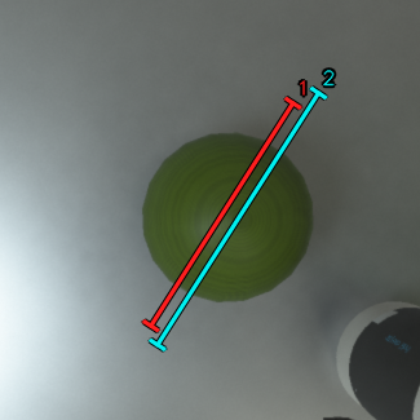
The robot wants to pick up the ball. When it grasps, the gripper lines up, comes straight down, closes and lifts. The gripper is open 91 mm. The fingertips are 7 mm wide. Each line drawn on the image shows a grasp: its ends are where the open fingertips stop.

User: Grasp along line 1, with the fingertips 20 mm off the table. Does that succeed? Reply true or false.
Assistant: true
